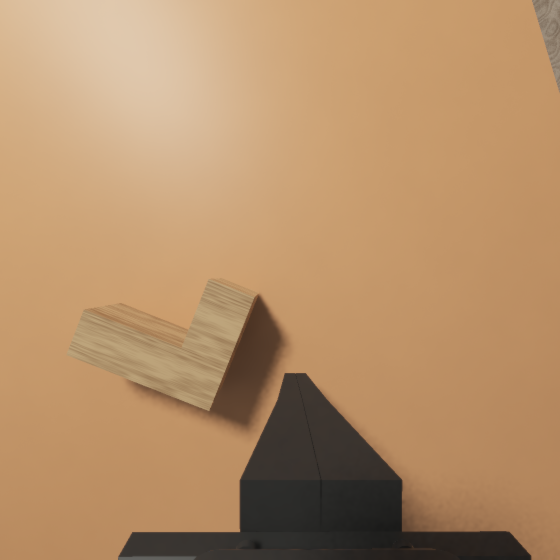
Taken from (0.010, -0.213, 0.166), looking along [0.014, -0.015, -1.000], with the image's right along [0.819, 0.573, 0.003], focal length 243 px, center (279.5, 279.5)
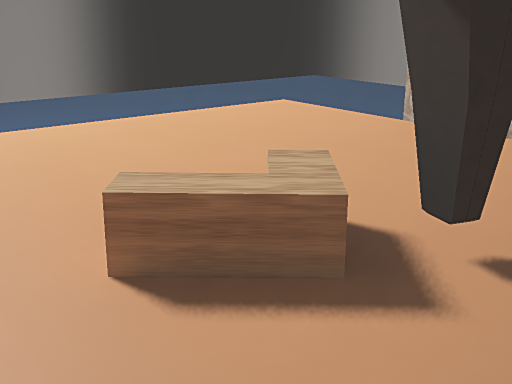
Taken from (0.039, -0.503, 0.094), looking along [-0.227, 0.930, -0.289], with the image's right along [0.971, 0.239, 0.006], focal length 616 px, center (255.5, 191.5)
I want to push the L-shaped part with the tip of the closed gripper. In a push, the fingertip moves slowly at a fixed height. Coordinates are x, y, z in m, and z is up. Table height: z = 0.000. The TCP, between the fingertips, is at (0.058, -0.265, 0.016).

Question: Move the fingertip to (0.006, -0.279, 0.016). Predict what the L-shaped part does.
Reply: It slides along with almost no turn.

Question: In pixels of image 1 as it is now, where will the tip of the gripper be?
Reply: (213, 357)

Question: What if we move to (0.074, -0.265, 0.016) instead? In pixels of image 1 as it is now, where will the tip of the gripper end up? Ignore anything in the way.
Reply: (315, 401)

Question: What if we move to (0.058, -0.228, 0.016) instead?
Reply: (328, 338)

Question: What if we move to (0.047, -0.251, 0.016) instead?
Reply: (291, 358)
